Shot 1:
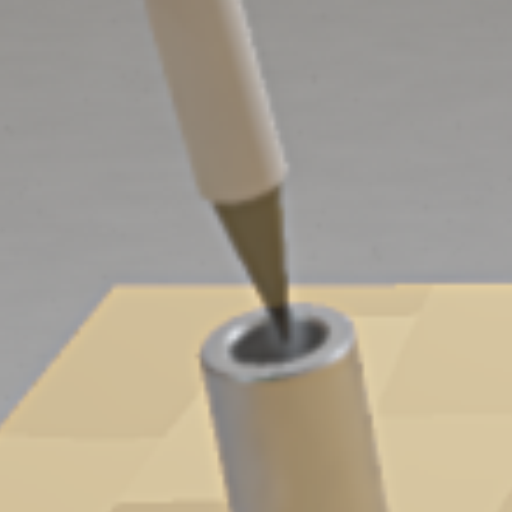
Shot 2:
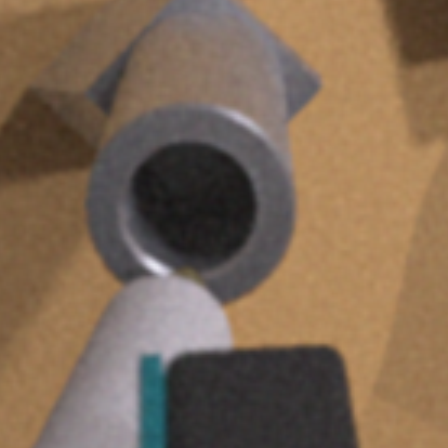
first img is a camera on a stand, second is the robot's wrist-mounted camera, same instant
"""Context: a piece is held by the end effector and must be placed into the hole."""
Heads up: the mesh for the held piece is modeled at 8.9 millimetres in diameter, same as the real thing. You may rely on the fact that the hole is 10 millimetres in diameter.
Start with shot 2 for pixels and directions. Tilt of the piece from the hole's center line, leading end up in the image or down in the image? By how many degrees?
0°
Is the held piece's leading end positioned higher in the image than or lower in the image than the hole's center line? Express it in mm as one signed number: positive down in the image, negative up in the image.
4
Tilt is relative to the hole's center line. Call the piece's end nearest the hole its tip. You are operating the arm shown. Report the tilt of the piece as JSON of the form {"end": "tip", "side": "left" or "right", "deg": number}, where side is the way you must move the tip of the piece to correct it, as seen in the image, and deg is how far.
{"end": "tip", "side": "left", "deg": 4}
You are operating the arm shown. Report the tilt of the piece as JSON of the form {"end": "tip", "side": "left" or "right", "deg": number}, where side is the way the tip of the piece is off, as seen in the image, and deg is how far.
{"end": "tip", "side": "right", "deg": 4}
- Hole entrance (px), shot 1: x=276, y=339
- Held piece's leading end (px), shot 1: x=287, y=340
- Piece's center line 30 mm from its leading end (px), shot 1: x=213, y=77
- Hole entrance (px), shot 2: x=190, y=208
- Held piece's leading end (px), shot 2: x=192, y=270
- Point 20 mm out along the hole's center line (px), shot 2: x=183, y=278
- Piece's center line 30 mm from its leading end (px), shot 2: x=142, y=397
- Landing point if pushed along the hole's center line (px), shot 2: x=192, y=263
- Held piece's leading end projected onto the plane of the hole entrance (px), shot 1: x=290, y=356
